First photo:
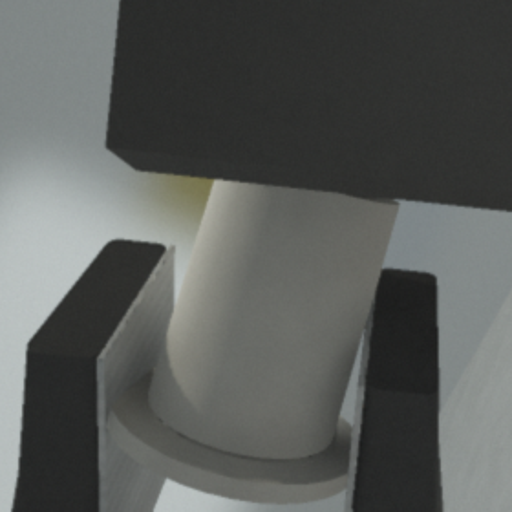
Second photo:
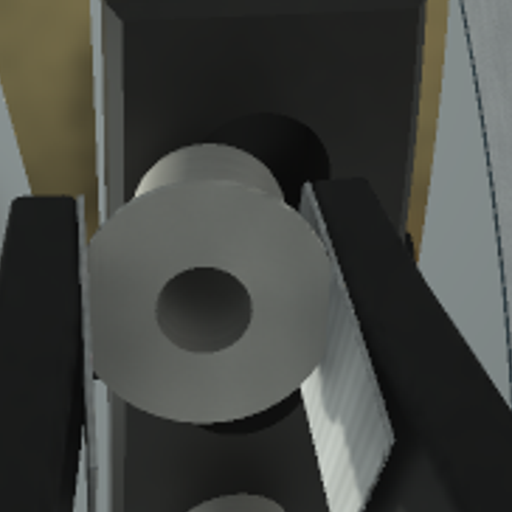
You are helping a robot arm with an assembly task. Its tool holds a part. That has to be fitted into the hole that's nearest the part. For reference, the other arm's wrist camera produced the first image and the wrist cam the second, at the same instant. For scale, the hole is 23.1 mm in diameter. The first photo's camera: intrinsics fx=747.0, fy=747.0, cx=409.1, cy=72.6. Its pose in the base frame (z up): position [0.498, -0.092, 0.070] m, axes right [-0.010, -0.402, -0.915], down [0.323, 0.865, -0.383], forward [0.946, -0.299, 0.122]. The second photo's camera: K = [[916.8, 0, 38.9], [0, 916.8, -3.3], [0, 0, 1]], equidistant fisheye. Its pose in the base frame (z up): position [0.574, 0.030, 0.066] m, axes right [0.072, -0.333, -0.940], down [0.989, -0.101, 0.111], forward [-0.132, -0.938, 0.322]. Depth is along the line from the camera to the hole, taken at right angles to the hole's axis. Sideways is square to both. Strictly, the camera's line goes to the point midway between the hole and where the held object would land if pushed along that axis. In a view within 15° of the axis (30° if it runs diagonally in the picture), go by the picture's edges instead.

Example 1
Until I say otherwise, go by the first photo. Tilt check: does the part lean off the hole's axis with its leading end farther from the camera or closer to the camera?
farther

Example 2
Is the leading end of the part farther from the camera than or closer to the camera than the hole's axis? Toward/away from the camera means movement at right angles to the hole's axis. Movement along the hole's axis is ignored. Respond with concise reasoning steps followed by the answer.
The first photo: leading end at (312, 178), hole at (381, 153)
The second photo: leading end at (208, 218), hole at (258, 183)
Let g be the gap along the axis, d the offset away from the first photo's camera, and s the offset to the right in the first photo
s ≈ -8.1 mm
In the first photo it looks 4.0 mm out along the axis: 0.99 g - 0.14 d - 0.01 s = 4.0
In the second photo it looks 1.2 mm out along the axis: 0.47 g + 0.77 d + 0.43 s = 1.2
Solving: g = 4.4 mm, d = 3.4 mm
So: farther

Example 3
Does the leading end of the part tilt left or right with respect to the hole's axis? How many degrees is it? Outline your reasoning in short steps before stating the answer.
Leading end at (312, 178)
30 mm back along its center line: (240, 417)
If it were straight, that would be at (287, 412)
The difference has a component of 43.4 px left
At about 8.12 px/mm, that's 43.4 / 8.12 = 5.3 mm
Its tail end leans asin(5.3 / 30) = 10° that way, so its leading end points right
So: right, 10°
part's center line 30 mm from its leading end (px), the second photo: (204, 304)
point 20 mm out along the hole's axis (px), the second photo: (288, 246)
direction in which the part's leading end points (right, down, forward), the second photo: [0.19, -0.11, 0.98]
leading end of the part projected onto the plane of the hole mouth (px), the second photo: (203, 204)
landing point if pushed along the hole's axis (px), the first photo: (316, 142)

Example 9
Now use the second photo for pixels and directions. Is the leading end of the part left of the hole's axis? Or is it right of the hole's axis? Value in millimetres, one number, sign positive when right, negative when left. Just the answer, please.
-8.8
